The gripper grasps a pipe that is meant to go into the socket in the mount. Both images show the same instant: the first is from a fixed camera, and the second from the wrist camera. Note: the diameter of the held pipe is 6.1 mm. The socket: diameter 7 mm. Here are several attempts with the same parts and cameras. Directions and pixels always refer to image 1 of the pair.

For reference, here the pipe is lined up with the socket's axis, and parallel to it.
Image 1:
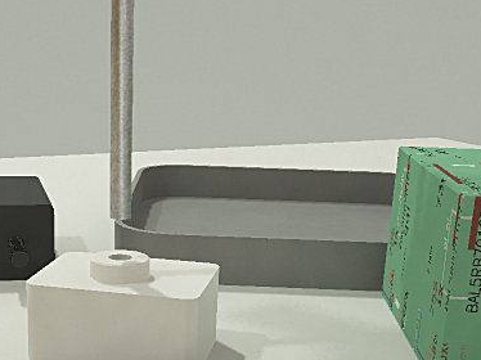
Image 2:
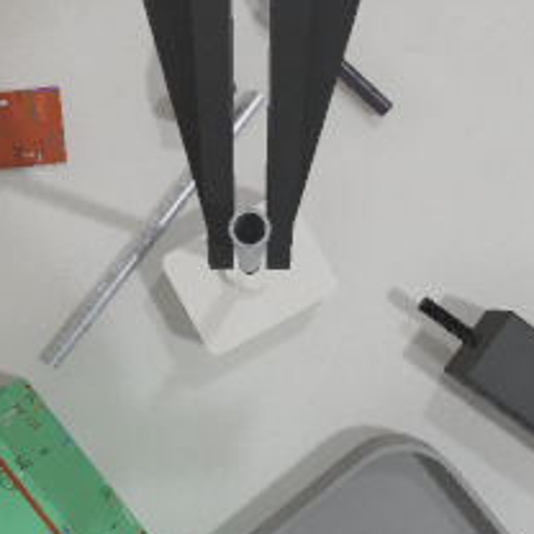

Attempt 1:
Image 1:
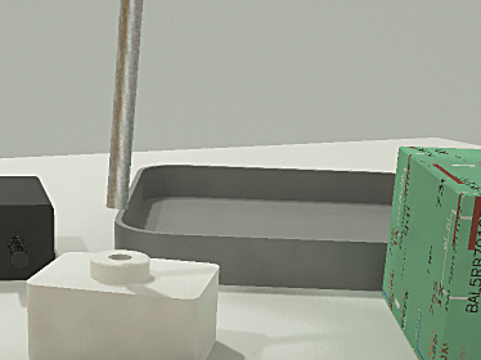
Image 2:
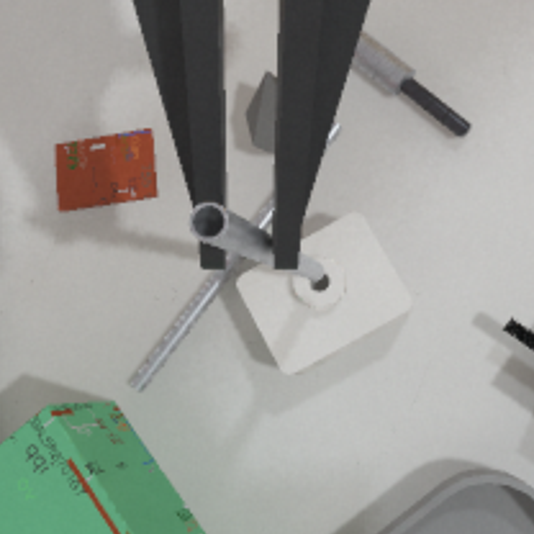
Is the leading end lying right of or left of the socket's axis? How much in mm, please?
1.1 mm left

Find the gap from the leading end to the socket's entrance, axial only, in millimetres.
14.6

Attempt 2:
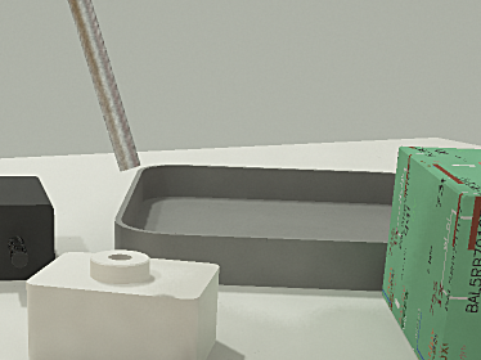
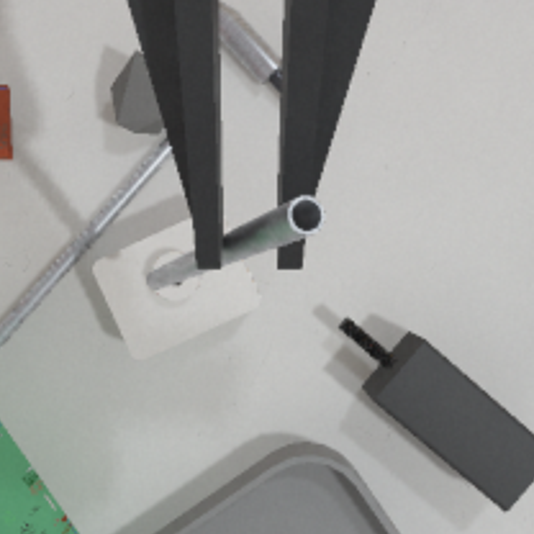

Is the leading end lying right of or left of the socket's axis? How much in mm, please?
2.6 mm right

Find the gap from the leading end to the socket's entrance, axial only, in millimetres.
26.0

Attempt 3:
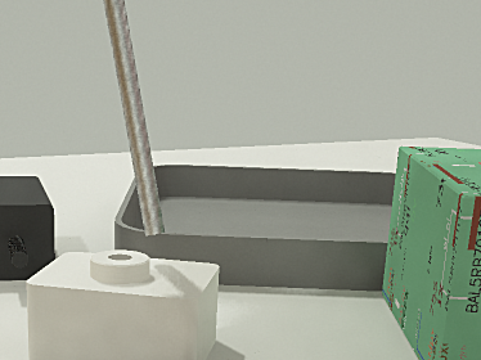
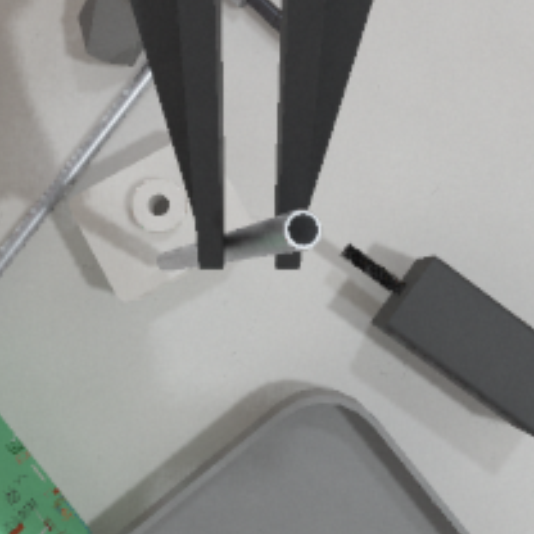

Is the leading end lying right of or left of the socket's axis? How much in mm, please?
10.3 mm right

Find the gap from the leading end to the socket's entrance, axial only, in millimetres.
3.5
